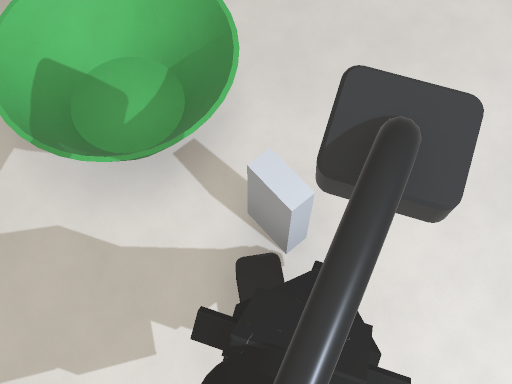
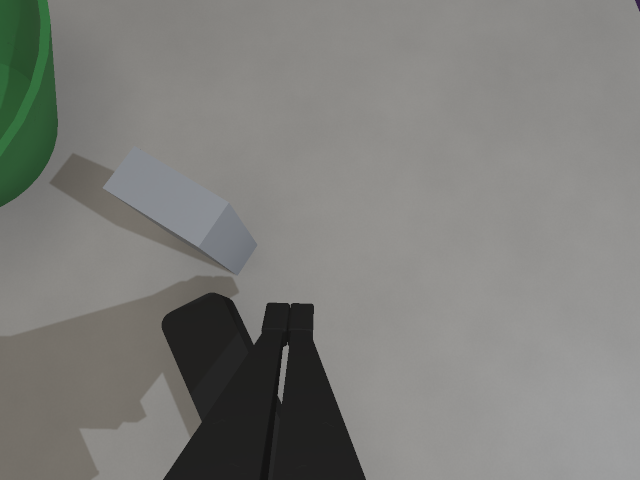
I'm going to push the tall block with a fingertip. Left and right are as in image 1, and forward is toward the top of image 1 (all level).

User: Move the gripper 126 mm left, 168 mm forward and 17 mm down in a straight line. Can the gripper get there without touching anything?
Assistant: No
